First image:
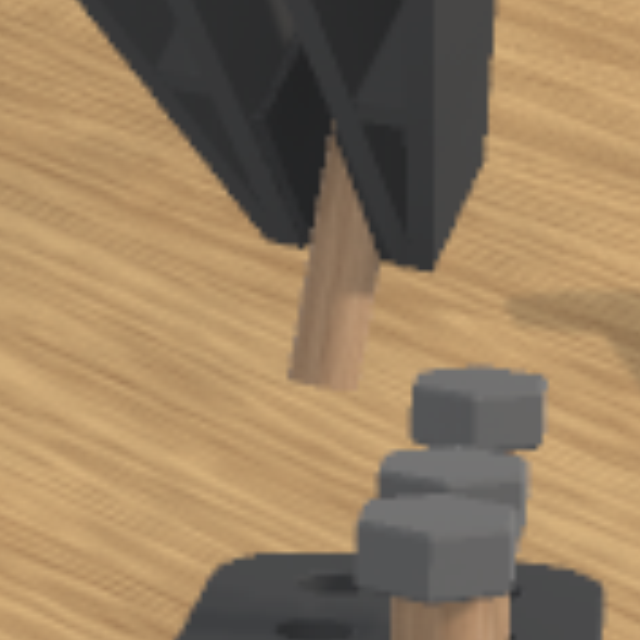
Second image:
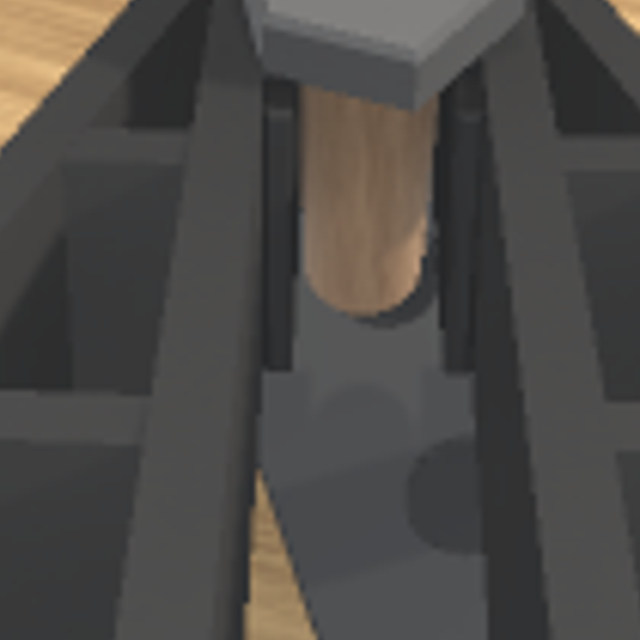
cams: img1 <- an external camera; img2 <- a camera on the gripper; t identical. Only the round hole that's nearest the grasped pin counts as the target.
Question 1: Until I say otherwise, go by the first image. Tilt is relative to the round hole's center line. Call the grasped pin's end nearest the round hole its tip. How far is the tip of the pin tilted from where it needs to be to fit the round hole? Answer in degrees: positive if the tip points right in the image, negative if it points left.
-9°

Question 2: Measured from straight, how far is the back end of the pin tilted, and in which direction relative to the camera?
7°, away from the camera

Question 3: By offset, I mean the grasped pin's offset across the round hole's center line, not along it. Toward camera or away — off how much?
4 mm toward the camera.

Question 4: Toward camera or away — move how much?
4 mm away from the camera.

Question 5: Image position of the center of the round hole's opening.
(333, 582)

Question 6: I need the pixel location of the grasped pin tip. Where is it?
(322, 384)

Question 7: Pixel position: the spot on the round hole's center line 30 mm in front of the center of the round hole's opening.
(338, 317)

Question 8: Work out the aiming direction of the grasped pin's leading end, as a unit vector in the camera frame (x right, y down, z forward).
[-0.16, 0.97, 0.15]

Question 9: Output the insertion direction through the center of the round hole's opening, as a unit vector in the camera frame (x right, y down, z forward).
[0.00, 0.96, 0.27]

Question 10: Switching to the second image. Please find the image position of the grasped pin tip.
(362, 259)

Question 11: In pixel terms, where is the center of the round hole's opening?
(384, 270)

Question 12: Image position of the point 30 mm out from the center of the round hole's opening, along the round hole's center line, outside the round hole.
(355, 176)

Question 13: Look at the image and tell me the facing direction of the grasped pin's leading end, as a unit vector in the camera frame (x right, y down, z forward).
[0.00, 0.55, 0.84]

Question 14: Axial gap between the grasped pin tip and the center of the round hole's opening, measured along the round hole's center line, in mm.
23 mm

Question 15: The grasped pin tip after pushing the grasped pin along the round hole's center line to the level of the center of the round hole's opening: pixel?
(384, 321)

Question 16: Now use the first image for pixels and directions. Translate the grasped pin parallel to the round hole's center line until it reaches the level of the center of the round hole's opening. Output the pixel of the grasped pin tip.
(318, 591)

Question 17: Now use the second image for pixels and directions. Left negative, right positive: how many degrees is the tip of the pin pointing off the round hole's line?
-5°

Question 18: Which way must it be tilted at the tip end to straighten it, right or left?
right

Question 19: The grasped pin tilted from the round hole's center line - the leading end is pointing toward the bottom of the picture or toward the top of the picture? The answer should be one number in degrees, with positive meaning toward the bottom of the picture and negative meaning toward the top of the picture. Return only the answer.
10
